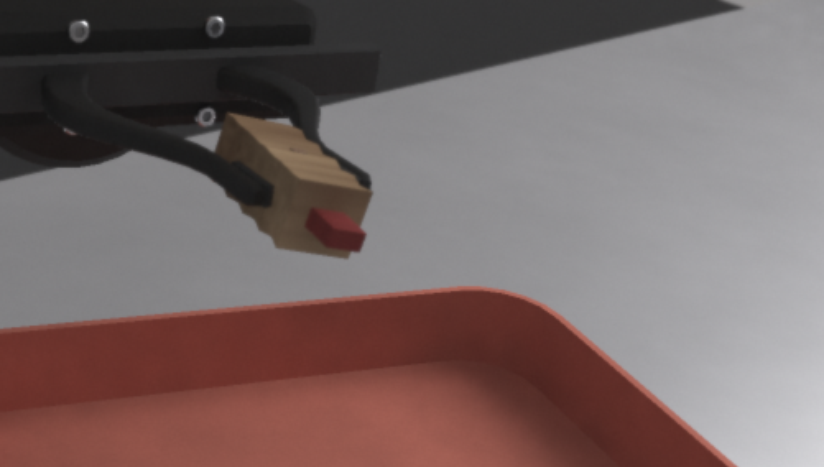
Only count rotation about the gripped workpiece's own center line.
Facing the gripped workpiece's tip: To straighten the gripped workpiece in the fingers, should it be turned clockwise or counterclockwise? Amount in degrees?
12 degrees counterclockwise

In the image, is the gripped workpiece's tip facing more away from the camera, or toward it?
toward
